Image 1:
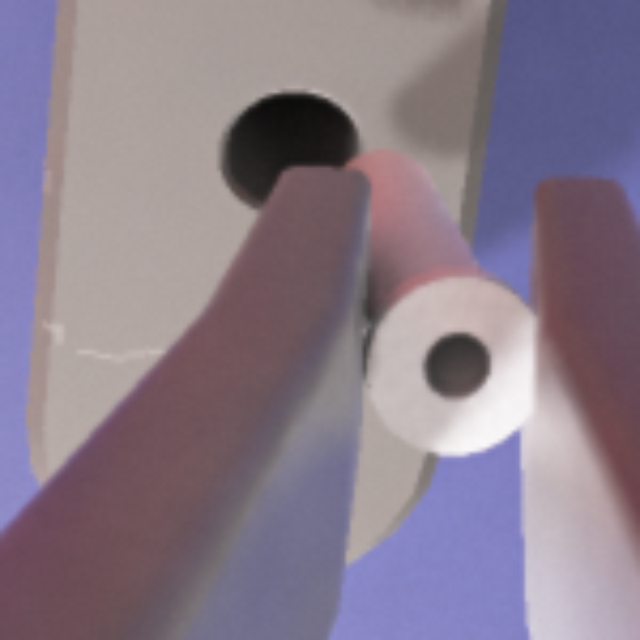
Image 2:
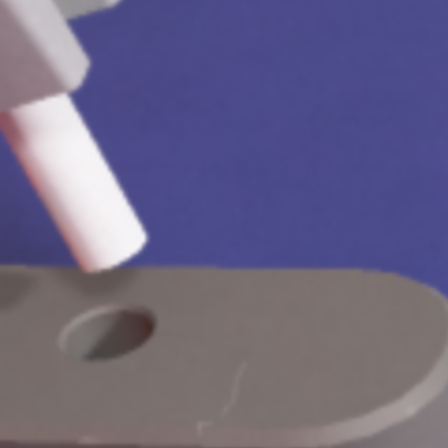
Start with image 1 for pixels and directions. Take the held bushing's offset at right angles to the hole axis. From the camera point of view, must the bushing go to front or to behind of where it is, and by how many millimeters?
To front, 0.7 mm
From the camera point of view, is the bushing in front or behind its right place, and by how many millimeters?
Behind, 0.7 mm
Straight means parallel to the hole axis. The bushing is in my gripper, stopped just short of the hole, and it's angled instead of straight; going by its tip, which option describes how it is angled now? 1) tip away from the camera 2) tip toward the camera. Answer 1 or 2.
1
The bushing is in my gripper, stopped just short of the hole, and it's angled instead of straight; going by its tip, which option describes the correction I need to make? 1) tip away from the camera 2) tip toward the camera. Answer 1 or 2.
2
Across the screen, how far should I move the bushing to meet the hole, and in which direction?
5.2 mm to the left
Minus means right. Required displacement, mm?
5.2 mm
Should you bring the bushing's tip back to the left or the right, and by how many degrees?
The right, 5°
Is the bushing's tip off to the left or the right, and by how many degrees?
The left, 5°
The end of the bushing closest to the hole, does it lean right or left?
It leans left.
